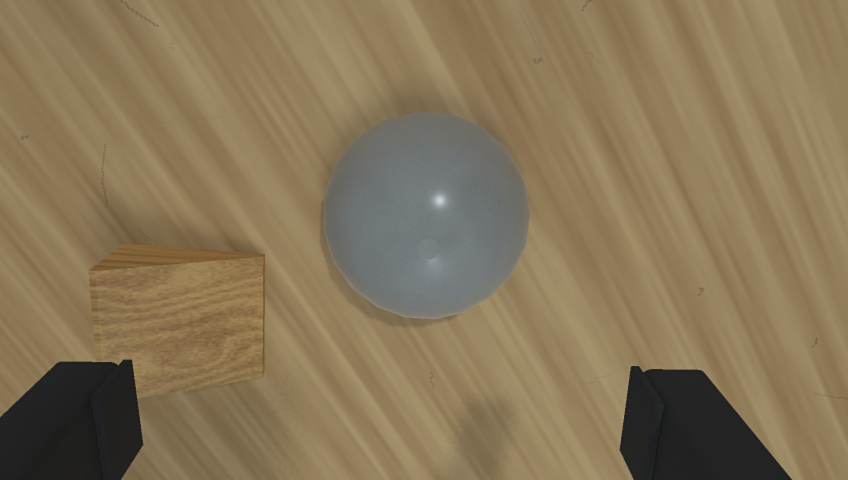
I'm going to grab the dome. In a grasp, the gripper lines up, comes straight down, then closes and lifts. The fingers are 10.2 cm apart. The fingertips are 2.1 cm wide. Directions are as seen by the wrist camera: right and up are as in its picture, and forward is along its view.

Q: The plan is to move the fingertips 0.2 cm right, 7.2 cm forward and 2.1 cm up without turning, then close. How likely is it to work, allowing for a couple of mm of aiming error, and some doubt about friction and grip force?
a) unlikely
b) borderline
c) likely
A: a

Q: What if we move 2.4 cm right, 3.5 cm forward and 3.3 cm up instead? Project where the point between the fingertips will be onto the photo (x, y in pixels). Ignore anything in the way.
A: [480, 247]

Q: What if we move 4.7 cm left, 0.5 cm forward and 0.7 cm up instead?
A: [167, 367]

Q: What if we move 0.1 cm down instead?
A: [383, 408]
